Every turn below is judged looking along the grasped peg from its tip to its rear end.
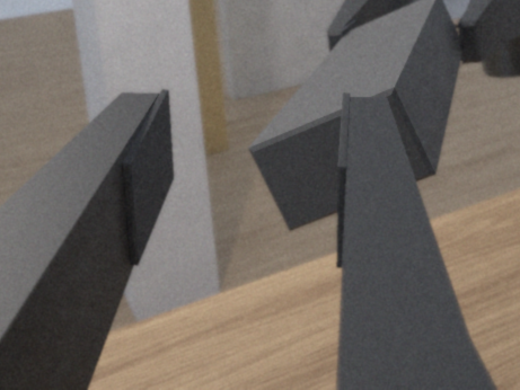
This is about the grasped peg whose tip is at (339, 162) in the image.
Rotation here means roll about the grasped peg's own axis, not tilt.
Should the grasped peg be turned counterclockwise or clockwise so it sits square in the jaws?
Clockwise
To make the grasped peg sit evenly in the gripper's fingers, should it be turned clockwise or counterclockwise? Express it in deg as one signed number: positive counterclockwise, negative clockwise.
-18.8
